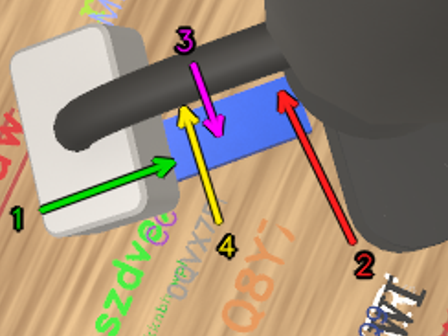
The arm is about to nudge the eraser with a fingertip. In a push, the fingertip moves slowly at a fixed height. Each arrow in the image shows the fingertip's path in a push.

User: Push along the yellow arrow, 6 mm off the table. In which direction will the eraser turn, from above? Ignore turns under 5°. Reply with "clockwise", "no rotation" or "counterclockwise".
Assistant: clockwise

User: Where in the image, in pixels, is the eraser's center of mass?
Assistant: (231, 129)

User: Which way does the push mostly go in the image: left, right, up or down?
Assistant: up

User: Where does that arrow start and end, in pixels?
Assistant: From (218, 221) to (183, 109)
